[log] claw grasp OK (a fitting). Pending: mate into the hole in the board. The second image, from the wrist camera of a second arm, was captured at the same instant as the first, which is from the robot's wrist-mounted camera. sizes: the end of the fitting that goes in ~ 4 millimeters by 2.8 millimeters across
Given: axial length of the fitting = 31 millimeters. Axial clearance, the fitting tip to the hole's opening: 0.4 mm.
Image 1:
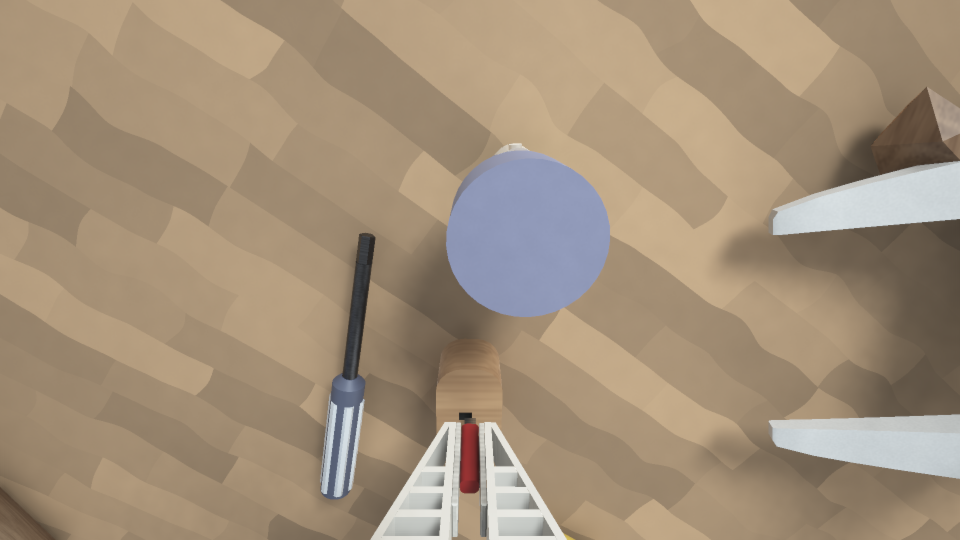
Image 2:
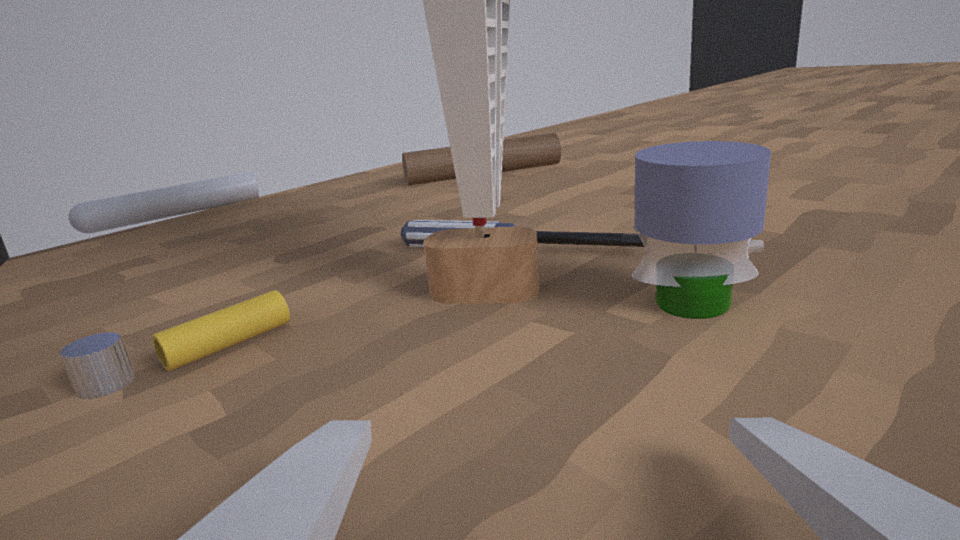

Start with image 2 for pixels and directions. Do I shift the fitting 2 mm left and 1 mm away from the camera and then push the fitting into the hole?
Not yet. That move goes the wrong way. Swing the fitting's back end 2 degrees left, pivoting on its tip. Shift the fitting 2 mm right and 1 mm away from the camera. Then slide it straight in.
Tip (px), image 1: (470, 421)
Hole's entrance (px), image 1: (465, 416)
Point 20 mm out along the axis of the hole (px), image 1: (464, 456)
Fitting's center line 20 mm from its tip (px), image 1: (469, 460)
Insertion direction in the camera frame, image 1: [-0.01, -0.33, 0.94]
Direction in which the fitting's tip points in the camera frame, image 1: [-0.01, -0.29, 0.96]
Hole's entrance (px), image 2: (485, 235)
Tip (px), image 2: (480, 236)
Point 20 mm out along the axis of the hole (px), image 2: (481, 183)
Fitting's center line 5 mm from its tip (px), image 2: (479, 223)
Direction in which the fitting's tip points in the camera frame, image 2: [0.05, 0.92, 0.38]
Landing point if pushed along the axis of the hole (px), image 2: (480, 237)
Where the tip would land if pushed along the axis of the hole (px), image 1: (470, 420)
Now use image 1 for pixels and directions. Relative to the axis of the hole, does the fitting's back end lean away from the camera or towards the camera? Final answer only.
Towards
